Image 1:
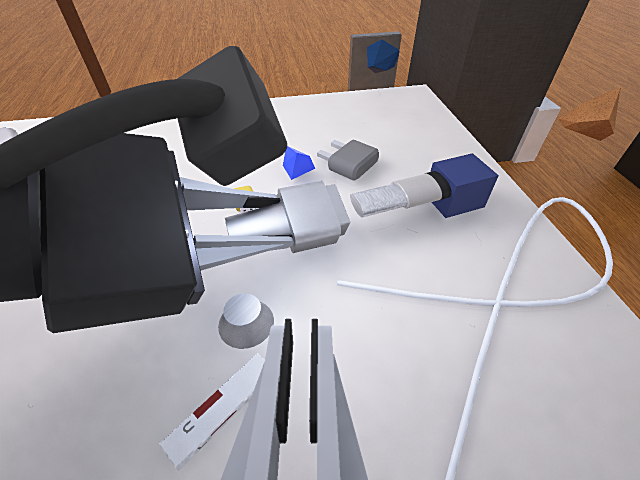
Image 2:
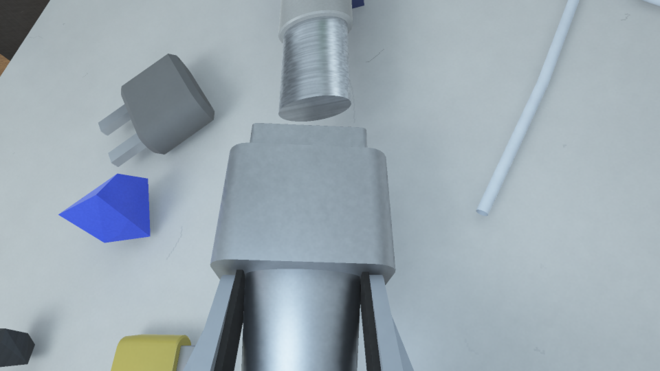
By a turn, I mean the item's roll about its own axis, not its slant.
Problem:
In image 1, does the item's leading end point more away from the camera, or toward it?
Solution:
away
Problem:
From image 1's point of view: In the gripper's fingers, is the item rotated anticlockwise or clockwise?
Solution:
clockwise
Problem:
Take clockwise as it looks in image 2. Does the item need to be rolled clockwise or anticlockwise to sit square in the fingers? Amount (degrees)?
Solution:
3° anticlockwise
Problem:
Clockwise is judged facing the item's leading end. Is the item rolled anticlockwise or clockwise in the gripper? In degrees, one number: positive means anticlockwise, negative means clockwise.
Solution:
3
